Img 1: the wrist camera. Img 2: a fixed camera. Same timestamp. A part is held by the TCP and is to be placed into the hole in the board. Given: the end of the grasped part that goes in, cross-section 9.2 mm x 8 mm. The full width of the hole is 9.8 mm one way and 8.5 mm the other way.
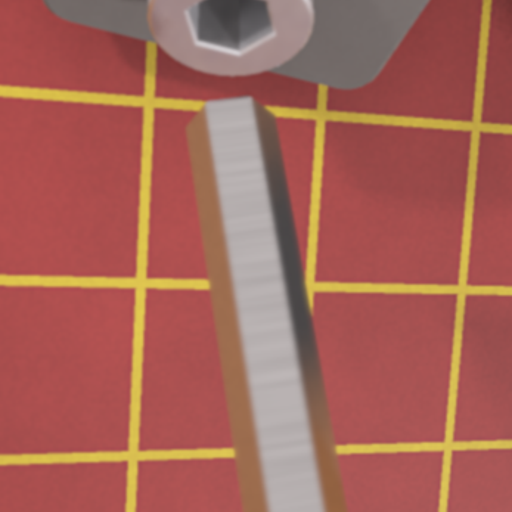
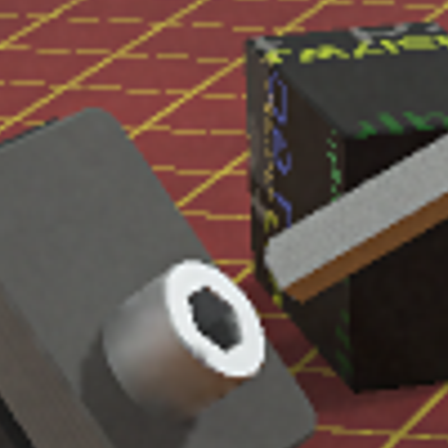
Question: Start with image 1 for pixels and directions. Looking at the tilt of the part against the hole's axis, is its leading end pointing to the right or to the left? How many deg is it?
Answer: 8° left
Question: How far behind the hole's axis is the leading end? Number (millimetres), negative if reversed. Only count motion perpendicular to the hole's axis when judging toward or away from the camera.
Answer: 0.2
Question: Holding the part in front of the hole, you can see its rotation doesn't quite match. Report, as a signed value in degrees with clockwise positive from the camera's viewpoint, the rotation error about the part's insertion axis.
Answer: -23 degrees
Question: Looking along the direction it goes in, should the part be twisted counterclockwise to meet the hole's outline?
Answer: No.
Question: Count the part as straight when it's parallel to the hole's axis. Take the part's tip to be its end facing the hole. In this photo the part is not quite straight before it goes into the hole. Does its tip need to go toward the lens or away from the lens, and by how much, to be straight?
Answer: Away from the lens, 8°
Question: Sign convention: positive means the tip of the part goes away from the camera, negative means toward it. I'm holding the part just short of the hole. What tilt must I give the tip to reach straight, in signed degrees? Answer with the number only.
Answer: 8
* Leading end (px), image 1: (229, 116)
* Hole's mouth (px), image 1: (231, 23)
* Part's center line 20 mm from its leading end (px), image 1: (259, 295)
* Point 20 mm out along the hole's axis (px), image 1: (230, 174)
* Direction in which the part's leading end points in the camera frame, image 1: [-0.17, -0.92, 0.35]
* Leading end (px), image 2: (282, 272)
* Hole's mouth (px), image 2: (216, 318)
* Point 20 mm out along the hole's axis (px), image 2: (320, 242)
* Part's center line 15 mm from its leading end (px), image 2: (375, 218)
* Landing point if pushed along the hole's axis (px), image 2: (216, 320)
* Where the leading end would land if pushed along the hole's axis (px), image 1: (229, 24)
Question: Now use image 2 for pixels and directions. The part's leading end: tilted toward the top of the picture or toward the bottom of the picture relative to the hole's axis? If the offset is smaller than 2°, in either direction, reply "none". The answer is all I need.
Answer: Up
